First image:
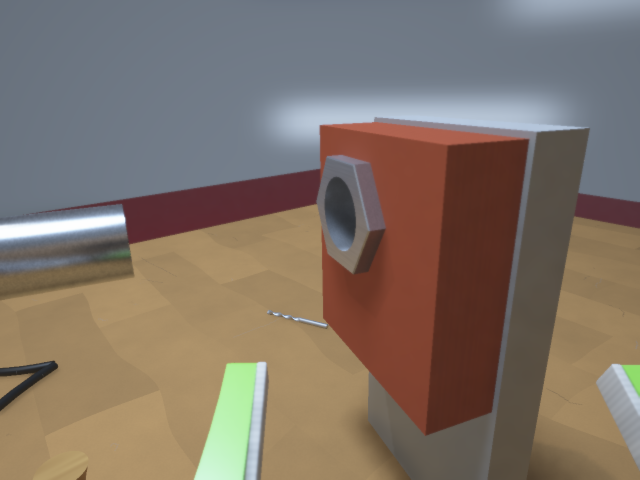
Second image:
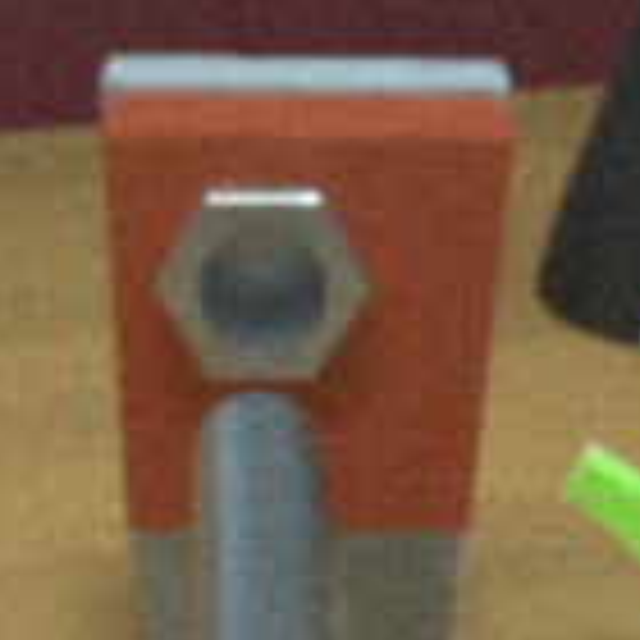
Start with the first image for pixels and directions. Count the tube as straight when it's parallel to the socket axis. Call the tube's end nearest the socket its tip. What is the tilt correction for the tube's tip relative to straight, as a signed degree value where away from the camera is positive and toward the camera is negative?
-2°
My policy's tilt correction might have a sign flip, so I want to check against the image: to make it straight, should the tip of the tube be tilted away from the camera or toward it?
The tip should be tilted toward the camera.
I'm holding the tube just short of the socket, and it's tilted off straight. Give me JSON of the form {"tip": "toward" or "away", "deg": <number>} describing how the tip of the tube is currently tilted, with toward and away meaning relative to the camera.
{"tip": "away", "deg": 2}
